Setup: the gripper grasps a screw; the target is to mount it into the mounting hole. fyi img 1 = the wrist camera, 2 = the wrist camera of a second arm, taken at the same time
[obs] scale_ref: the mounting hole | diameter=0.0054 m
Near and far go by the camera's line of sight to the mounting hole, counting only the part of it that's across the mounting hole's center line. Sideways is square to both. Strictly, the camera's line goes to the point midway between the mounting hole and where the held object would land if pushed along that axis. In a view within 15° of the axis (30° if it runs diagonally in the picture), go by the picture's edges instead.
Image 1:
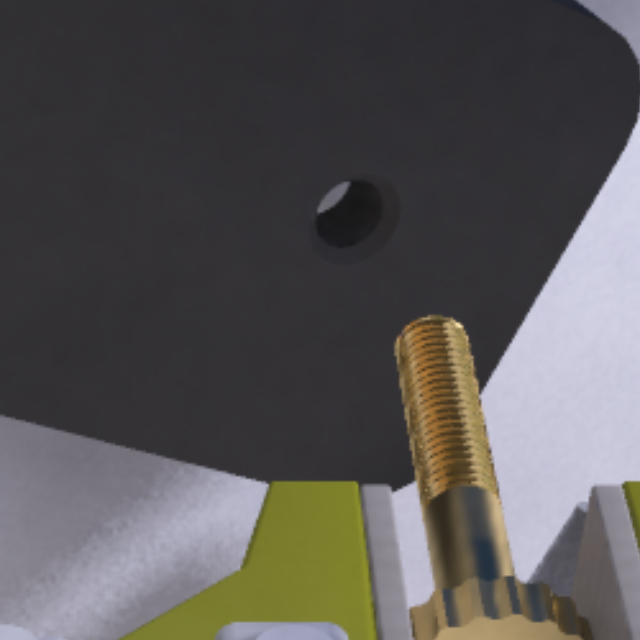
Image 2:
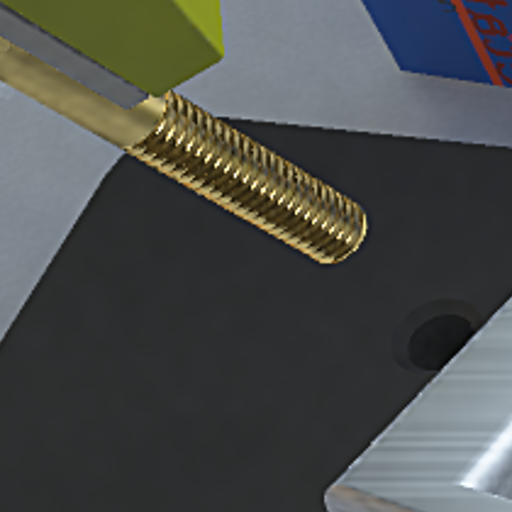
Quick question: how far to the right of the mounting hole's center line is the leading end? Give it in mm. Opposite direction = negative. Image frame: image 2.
-1.8
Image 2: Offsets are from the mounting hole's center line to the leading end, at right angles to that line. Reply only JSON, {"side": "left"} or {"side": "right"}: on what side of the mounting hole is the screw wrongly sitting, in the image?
{"side": "left"}
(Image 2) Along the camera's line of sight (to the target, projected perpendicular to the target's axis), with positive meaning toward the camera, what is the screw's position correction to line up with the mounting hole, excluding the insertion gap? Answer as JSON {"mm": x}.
{"mm": -0.8}
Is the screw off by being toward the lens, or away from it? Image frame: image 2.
Toward the lens, 0.8 mm.
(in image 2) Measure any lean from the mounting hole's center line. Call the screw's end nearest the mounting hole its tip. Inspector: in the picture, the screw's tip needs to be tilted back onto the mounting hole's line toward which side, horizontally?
Left
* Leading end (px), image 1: [431, 343]
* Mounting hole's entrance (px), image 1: [354, 219]
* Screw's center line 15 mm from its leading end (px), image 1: [456, 482]
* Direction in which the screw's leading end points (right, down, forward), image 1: [0.00, -0.69, 0.73]
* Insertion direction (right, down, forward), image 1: [-0.34, -0.59, 0.73]
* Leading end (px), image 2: [341, 234]
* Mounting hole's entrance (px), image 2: [436, 335]
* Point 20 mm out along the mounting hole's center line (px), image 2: [333, 174]
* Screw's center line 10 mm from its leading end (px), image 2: [235, 171]
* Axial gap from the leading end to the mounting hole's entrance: 15.4 mm
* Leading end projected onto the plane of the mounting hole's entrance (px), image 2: [420, 354]
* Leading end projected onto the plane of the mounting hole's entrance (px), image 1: [336, 240]
